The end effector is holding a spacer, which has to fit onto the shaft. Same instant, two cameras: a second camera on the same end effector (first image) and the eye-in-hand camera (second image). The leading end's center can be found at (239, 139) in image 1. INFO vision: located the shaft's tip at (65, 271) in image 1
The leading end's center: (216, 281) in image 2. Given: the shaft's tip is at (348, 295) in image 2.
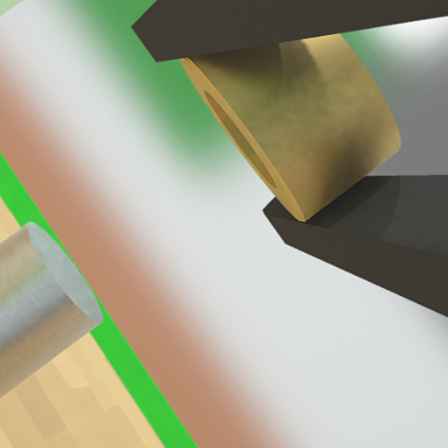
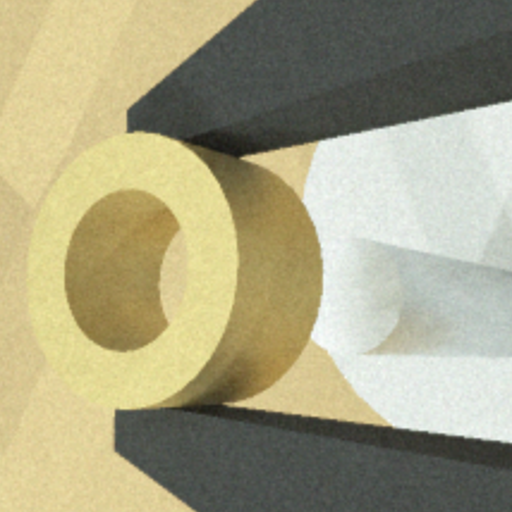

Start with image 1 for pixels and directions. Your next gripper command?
Shift the spacer 1.3 mm toward the camera. Then guide it straight on.
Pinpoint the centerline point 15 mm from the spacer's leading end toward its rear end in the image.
(330, 73)
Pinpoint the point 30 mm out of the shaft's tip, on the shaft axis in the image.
(254, 132)
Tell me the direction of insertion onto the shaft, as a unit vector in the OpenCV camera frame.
[-0.80, 0.59, -0.08]
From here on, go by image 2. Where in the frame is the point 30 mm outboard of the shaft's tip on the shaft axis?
(215, 280)
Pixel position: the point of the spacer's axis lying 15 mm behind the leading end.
(127, 270)
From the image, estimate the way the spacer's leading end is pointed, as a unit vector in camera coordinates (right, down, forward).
[0.63, 0.06, 0.78]
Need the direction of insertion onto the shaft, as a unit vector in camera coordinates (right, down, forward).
[0.63, 0.06, 0.78]
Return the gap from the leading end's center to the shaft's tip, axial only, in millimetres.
28.0 mm
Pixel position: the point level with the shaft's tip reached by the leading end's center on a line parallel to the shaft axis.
(339, 295)
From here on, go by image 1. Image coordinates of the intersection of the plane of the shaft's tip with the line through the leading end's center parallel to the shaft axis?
(65, 268)
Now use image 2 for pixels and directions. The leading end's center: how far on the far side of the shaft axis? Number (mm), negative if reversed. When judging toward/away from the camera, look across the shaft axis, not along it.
1.3
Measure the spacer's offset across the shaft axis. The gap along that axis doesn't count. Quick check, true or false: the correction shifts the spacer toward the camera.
True
